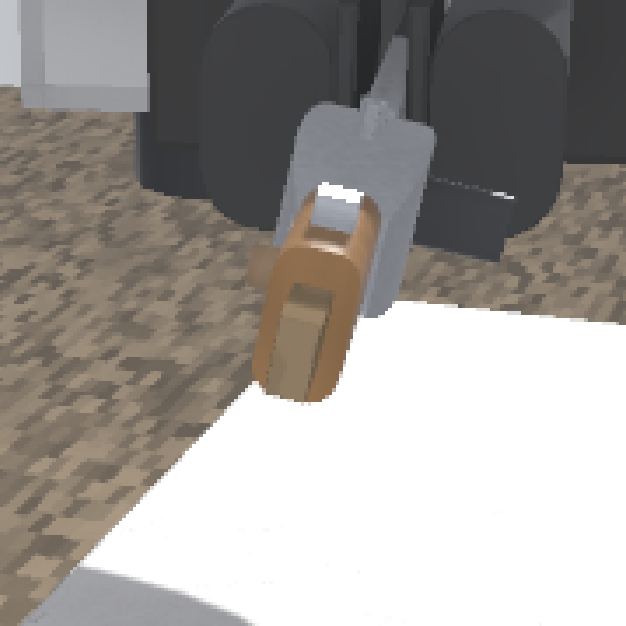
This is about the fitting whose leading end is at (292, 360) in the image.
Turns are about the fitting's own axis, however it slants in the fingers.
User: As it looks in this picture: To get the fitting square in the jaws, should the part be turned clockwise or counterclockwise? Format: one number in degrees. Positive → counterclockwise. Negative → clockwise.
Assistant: 11
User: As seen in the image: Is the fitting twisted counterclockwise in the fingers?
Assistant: no
